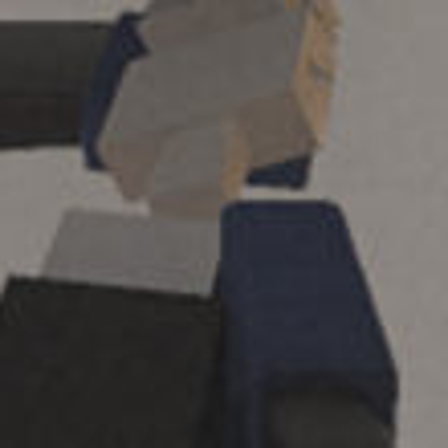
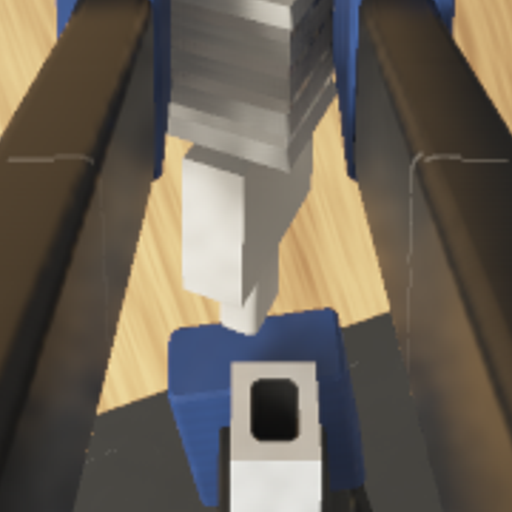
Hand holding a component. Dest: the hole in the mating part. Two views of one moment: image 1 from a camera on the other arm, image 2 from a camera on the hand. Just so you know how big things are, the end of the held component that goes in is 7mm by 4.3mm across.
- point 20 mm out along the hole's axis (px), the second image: (276, 251)
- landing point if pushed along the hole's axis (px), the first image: (163, 299)
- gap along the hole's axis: 1.19 cm
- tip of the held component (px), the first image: (189, 208)
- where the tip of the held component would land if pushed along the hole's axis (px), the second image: (249, 399)

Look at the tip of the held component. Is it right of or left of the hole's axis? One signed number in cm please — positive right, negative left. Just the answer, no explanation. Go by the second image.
-0.27

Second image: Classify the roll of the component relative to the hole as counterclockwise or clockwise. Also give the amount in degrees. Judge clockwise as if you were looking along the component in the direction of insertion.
clockwise, 24.2 deg

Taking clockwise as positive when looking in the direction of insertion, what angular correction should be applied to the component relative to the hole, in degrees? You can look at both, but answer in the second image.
-24.2°
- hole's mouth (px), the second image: (274, 409)

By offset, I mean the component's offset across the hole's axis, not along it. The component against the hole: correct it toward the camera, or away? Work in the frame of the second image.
toward the camera

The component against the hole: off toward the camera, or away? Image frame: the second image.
away
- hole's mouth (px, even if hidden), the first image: (147, 267)
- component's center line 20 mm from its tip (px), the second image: (252, 143)
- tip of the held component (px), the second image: (249, 307)
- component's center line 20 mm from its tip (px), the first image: (225, 82)

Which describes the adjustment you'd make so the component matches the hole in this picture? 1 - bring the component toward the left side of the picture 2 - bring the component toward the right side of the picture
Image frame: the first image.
1

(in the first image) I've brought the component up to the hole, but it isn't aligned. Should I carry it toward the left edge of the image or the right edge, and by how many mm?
The left edge, 1.8 mm
